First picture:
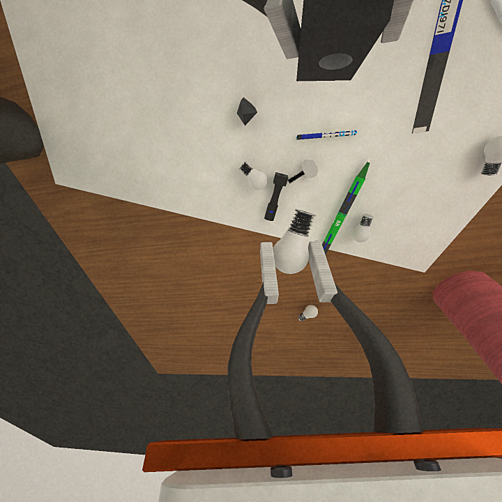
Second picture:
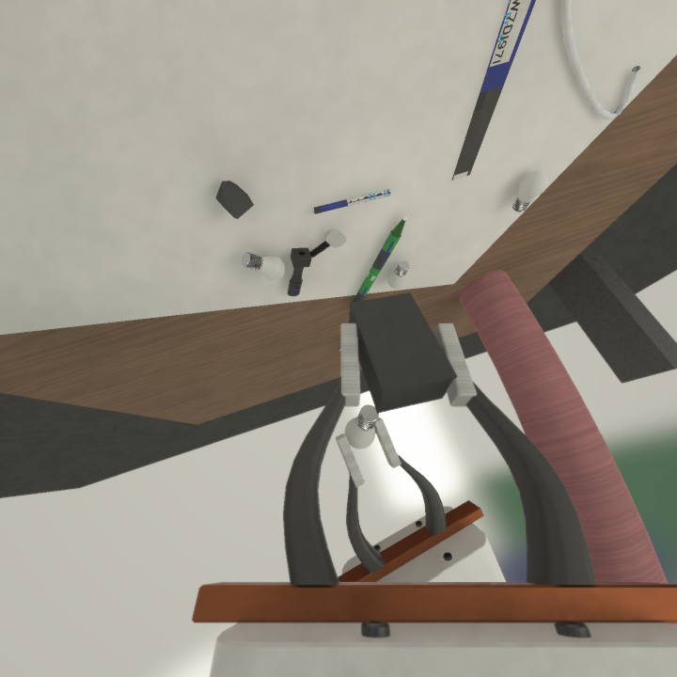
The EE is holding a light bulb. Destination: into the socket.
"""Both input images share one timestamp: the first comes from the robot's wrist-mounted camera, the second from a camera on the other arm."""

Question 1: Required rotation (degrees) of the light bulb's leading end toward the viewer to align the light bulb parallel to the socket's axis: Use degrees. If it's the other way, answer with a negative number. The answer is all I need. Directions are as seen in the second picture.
12
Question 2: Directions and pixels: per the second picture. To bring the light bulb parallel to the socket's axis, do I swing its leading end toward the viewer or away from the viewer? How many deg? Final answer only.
Toward, 12°
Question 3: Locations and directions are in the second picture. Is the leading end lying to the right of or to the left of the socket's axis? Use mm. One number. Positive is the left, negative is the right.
4.2
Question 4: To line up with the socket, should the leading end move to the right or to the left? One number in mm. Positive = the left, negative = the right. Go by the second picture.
-4.2
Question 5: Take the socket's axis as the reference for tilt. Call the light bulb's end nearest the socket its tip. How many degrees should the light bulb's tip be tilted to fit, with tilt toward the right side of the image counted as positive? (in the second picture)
-8°
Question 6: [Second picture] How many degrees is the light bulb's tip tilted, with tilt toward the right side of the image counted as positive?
8°
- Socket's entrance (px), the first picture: (335, 62)
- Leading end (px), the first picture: (305, 211)
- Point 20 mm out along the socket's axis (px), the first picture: (327, 117)
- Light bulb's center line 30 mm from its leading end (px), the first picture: (287, 263)
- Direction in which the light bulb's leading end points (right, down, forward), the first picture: [0.28, -0.93, -0.26]
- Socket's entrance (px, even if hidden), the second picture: (393, 356)
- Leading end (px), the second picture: (370, 412)
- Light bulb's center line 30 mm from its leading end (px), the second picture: (358, 436)
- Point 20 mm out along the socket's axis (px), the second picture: (387, 379)
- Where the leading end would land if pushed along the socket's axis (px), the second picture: (384, 355)
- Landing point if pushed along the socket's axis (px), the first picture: (324, 64)
